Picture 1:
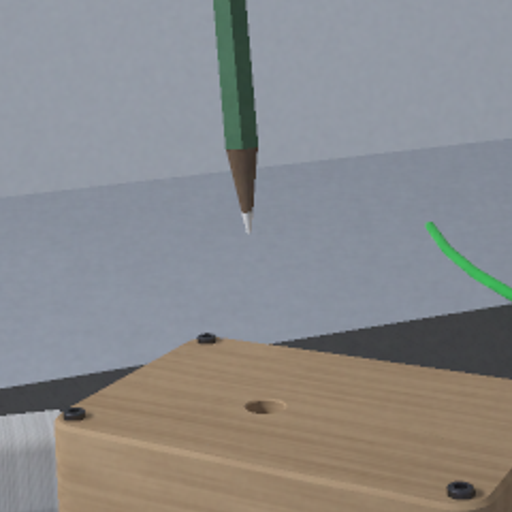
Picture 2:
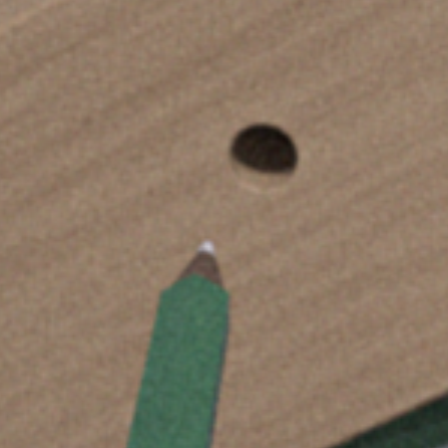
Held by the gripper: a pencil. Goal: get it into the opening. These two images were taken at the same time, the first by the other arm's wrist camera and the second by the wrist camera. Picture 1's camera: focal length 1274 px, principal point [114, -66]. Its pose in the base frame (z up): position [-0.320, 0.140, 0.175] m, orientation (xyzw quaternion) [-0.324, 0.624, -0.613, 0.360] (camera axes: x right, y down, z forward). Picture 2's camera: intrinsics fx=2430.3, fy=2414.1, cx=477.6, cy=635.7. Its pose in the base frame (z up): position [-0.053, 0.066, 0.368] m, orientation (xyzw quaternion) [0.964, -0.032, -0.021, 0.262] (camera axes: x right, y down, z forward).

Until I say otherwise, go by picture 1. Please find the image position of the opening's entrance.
[265, 406]

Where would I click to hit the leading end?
[249, 233]

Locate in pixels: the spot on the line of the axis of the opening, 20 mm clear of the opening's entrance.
[261, 316]

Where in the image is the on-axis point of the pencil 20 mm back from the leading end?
[241, 142]

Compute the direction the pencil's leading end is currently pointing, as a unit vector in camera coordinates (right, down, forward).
[0.08, 1.00, -0.06]

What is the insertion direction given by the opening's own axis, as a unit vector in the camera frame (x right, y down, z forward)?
[0.05, 1.00, -0.01]

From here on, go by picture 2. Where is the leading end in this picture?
[207, 244]

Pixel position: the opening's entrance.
[263, 157]

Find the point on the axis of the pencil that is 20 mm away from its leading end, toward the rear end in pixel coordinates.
[194, 313]

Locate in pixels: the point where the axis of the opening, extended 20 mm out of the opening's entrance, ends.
[246, 213]

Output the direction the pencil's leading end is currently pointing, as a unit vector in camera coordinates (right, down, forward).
[-0.03, -0.50, 0.86]

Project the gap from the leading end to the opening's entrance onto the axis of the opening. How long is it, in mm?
39 mm

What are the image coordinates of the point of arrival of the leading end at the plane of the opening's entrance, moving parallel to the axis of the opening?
[244, 131]

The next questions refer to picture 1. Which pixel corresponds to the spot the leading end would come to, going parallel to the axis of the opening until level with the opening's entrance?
[258, 412]

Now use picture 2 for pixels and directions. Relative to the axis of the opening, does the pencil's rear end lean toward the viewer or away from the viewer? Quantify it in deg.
1° toward

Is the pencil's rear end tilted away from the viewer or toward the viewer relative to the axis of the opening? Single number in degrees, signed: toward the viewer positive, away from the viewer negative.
+1

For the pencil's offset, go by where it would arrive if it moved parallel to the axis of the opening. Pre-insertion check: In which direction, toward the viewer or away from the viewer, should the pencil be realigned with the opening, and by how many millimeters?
Away from the viewer, 3 mm

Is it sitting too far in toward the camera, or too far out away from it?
Too far in toward the camera

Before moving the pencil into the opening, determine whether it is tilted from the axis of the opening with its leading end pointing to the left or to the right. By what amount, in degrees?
3° left

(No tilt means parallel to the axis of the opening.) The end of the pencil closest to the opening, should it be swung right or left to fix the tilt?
It should be swung right.

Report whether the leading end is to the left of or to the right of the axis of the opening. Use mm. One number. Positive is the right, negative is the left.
-3

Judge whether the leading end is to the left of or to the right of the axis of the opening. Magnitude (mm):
3 mm left
